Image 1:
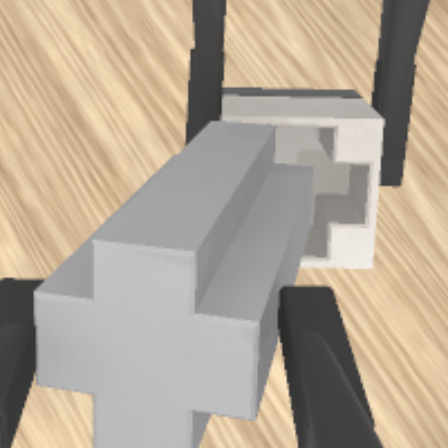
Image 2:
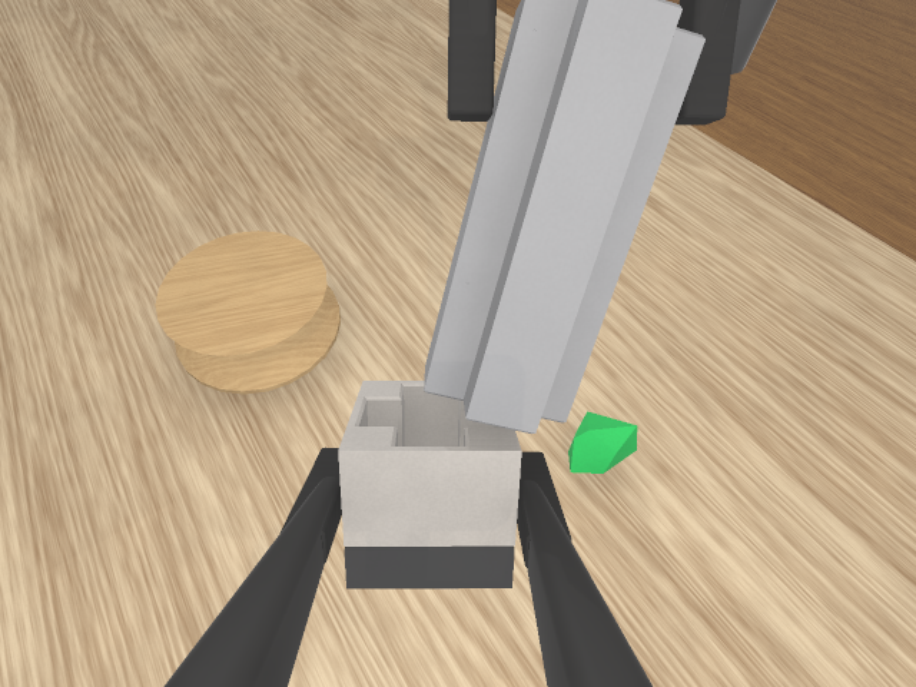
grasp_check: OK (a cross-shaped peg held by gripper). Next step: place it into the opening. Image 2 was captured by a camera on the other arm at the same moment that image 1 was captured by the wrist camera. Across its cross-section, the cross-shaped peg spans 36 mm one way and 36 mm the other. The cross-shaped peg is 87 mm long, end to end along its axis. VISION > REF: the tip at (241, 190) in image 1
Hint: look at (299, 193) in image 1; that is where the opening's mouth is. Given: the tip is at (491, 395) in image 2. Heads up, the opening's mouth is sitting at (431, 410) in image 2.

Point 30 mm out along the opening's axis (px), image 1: (315, 236)
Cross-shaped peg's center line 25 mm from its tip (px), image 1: (222, 222)
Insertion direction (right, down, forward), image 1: [0.02, -0.22, 0.97]
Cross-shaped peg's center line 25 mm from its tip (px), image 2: (519, 303)
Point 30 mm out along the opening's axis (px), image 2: (431, 300)
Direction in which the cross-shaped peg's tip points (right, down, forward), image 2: [-0.24, 0.92, 0.31]
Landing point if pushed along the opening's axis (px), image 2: (490, 415)
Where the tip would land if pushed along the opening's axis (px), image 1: (240, 183)
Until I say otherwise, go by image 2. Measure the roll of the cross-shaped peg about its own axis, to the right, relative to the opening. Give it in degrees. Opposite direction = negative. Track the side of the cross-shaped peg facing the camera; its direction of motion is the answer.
0
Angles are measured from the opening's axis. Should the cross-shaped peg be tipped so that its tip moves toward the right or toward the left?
Its tip should move toward the right.
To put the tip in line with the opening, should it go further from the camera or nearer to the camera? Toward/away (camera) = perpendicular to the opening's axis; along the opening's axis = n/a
Further
